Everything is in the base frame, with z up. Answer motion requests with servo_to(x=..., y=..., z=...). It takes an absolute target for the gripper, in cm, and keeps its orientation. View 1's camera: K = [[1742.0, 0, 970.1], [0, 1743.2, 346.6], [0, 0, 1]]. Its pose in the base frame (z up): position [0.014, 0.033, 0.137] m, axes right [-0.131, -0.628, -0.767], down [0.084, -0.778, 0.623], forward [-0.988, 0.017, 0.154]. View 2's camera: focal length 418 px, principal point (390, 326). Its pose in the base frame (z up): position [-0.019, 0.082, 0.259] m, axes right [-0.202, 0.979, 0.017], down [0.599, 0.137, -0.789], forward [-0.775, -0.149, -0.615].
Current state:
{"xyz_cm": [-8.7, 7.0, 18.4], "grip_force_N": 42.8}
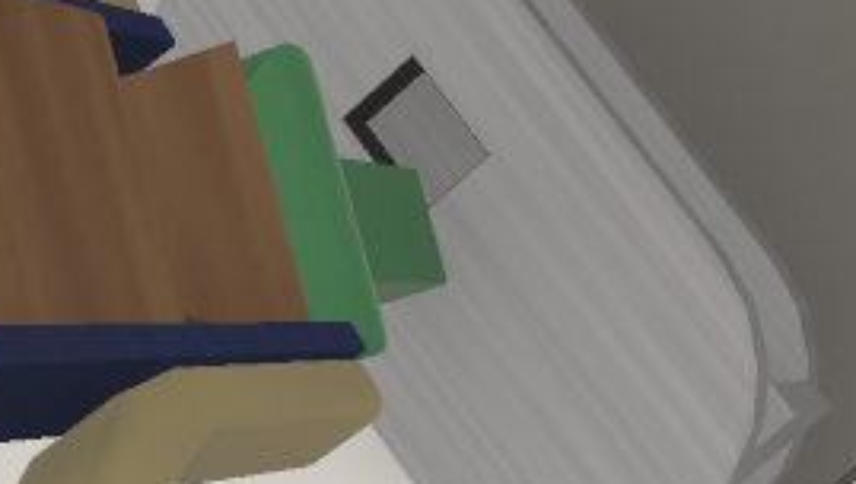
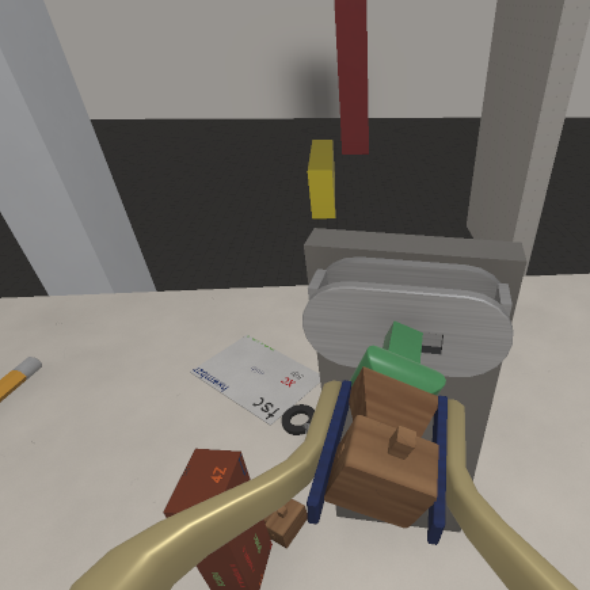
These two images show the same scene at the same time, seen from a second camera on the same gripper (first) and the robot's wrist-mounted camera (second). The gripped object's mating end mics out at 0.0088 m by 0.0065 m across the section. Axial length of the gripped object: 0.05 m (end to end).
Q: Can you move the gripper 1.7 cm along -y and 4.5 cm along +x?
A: servo_to(x=-4.2, y=5.3, z=18.4)
